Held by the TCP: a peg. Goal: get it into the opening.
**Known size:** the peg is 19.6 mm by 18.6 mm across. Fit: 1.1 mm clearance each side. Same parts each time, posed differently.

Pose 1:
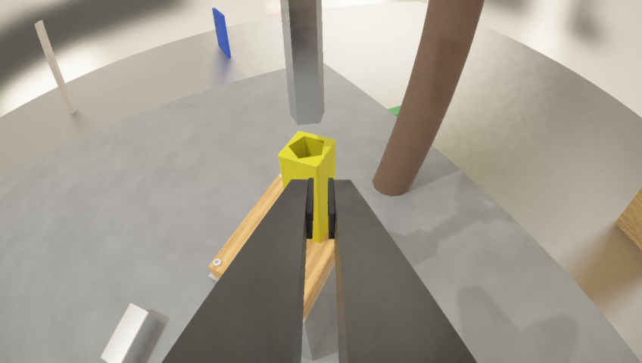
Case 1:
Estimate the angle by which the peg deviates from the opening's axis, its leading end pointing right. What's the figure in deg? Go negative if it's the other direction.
0
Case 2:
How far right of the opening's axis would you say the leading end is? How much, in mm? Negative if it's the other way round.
1.3
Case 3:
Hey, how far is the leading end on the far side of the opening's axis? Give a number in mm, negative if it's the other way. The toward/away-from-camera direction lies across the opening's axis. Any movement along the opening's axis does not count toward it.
1.9
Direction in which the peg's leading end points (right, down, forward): [0.02, 0.71, 0.70]
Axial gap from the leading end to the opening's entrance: 20.6 mm

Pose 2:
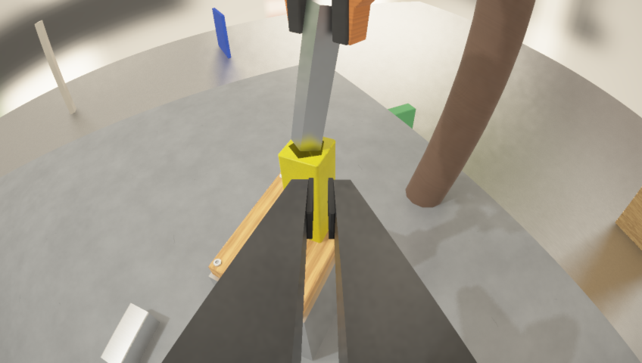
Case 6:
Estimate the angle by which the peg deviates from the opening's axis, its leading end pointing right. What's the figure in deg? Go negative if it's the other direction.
-9
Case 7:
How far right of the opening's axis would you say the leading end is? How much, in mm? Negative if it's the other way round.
0.5
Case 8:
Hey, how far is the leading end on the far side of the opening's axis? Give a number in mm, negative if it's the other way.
2.9
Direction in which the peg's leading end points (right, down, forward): [-0.14, 0.69, 0.71]
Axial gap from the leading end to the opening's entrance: 1.6 mm
